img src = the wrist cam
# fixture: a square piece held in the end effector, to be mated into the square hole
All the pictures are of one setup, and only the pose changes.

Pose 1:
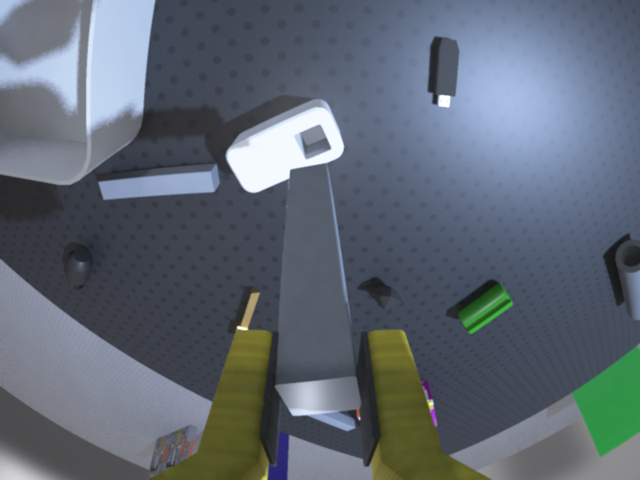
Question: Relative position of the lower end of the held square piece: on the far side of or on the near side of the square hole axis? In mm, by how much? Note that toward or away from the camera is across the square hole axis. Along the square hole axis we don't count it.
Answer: Near side, 0.3 mm

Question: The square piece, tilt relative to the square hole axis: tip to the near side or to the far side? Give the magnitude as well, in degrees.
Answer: Near side, 2.9°

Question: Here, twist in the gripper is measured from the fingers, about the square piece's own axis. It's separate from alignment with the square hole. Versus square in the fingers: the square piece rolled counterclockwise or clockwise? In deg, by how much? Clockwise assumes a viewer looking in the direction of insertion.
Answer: Counterclockwise, 9.8°

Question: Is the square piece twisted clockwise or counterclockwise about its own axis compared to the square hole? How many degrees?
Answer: Clockwise, 13.8°

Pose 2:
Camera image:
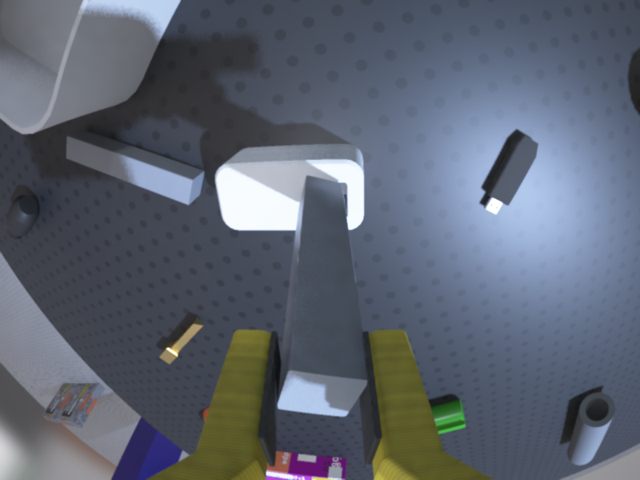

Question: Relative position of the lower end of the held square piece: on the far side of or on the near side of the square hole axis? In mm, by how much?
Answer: Near side, 2.6 mm

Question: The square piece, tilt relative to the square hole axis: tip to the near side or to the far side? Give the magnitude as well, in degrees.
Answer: Near side, 1.2°

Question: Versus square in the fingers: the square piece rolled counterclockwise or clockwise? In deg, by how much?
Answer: Clockwise, 13.9°

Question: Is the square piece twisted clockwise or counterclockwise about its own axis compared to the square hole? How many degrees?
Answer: Clockwise, 17.1°

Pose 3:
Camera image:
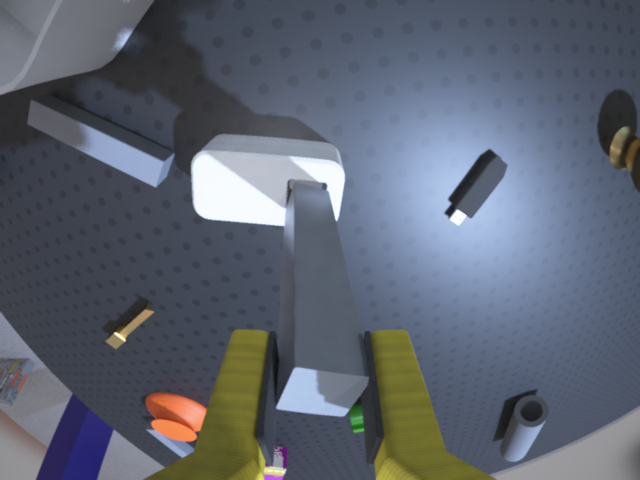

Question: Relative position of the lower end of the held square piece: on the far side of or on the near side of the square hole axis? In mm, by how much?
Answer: Far side, 0.4 mm

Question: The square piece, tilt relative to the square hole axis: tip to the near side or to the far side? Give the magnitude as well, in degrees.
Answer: Far side, 1.7°

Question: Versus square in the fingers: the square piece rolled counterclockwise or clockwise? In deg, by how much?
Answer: Clockwise, 18.2°

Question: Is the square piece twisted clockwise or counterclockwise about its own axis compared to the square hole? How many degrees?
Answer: Clockwise, 11.4°

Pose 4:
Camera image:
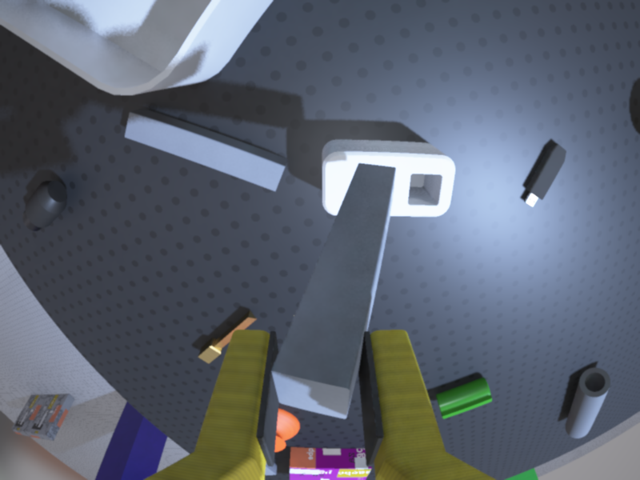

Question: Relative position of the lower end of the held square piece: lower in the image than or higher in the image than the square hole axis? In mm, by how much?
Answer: Higher, 10.8 mm

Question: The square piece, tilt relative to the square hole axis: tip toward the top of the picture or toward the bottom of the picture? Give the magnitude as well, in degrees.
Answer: Up, 9.2°

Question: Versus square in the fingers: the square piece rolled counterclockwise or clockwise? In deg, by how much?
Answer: Counterclockwise, 1.3°

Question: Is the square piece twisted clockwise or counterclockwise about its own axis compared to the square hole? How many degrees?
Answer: 0.0°

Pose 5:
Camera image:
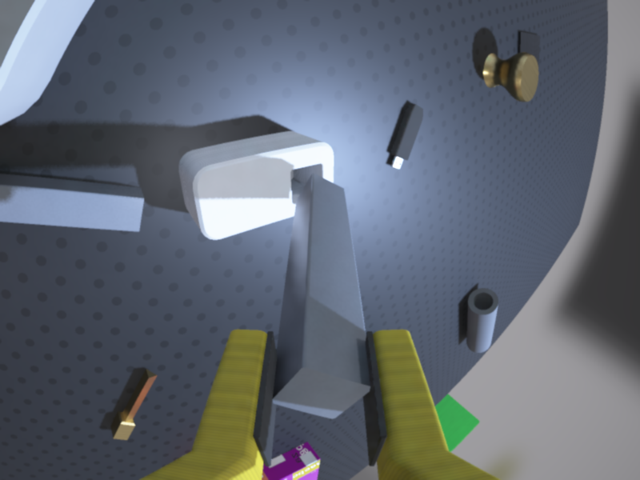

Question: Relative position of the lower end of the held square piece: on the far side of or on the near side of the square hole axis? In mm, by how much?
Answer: Near side, 1.6 mm

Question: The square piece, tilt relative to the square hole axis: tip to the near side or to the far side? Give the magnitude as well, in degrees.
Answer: Far side, 27.3°

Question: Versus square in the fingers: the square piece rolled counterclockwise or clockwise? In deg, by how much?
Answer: Clockwise, 28.9°

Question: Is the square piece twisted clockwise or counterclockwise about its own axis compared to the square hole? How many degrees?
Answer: Clockwise, 28.9°

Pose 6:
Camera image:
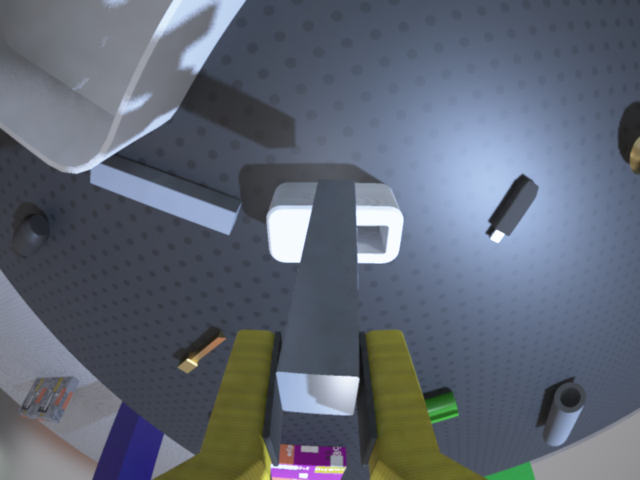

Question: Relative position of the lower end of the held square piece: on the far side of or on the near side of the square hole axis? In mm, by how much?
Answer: Near side, 29.0 mm

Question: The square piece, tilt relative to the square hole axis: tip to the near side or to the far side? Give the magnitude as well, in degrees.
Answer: Far side, 0.9°

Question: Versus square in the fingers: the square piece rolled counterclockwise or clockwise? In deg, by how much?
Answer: 0.0°

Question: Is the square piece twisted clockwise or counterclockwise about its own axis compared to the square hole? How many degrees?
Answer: 0.0°

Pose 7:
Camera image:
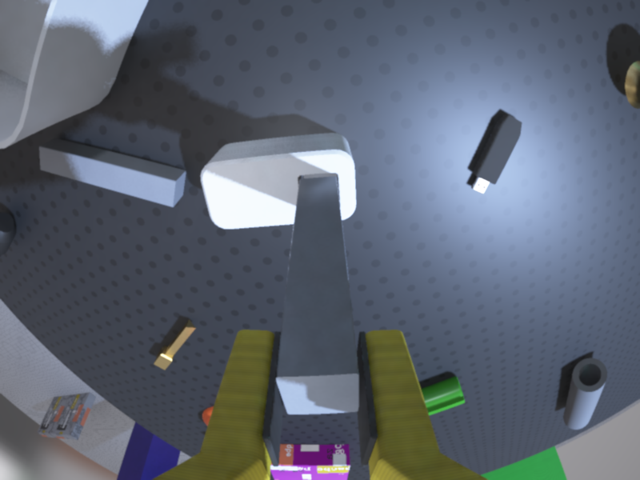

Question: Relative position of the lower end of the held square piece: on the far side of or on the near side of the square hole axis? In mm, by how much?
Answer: 0.0 mm

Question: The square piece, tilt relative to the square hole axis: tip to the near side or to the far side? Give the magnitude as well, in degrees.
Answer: Near side, 0.4°

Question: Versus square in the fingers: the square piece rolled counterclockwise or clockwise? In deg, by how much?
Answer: Counterclockwise, 4.8°

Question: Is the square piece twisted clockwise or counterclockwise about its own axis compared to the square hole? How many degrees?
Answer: 0.0°

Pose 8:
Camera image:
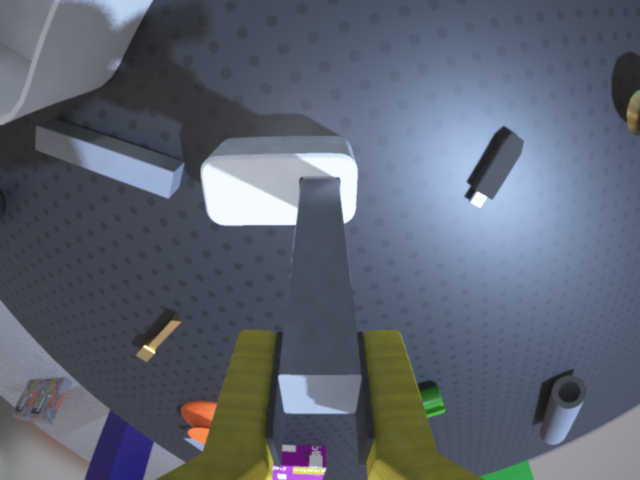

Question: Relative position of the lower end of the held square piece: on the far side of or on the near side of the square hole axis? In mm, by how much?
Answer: 0.0 mm

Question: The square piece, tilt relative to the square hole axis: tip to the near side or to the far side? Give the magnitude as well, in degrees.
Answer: 0.0°

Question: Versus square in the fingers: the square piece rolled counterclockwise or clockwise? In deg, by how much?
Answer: 0.0°

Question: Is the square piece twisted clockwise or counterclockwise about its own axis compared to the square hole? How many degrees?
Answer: 0.0°
